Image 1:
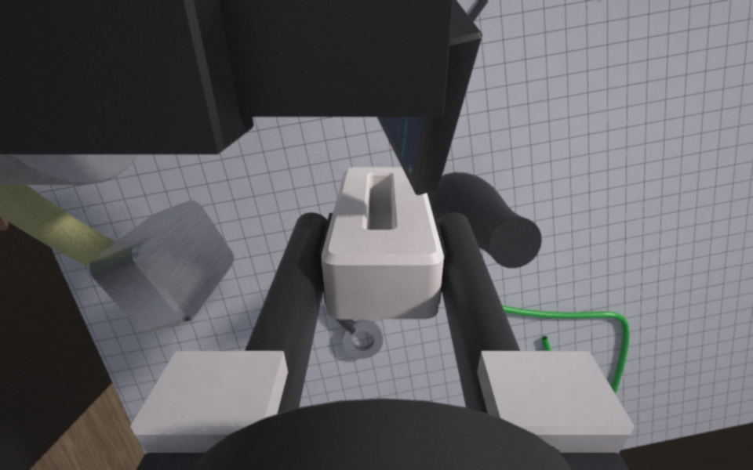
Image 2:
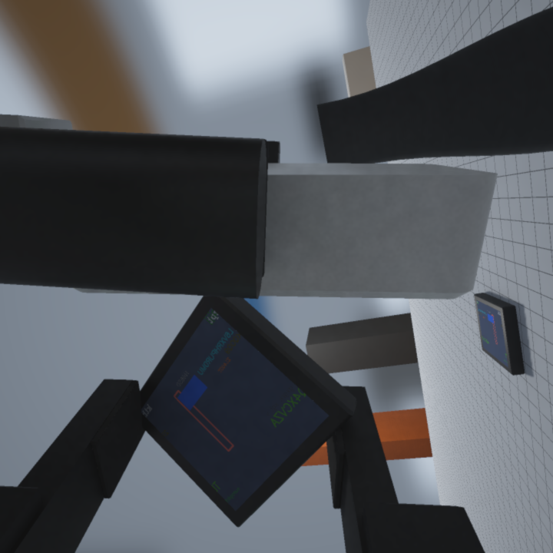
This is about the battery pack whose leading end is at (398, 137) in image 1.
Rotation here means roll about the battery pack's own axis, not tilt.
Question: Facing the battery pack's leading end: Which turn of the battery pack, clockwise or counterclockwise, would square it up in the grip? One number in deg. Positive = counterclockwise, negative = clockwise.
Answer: 22
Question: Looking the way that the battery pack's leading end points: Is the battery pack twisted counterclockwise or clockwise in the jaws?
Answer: counterclockwise
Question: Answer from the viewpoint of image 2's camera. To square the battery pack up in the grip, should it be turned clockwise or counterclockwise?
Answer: counterclockwise
